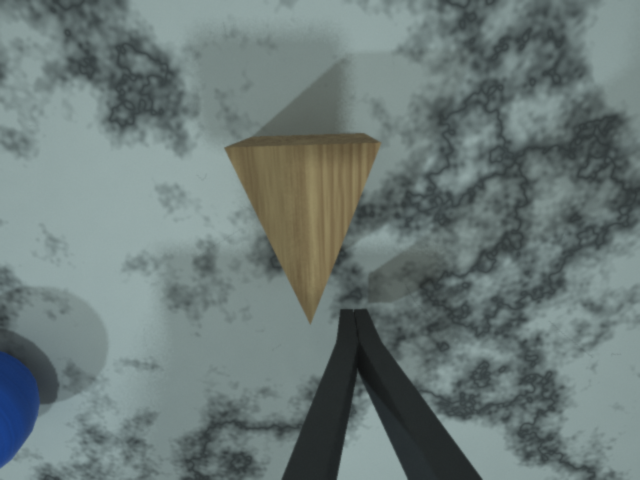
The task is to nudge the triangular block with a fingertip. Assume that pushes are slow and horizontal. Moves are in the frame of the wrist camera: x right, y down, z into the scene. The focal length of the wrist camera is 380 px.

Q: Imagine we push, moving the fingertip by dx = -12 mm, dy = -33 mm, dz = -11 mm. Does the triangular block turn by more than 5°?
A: Yes

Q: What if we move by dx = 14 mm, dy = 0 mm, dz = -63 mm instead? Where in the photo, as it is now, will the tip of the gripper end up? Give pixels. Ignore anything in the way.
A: [471, 410]

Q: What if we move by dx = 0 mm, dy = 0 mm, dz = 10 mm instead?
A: [350, 317]
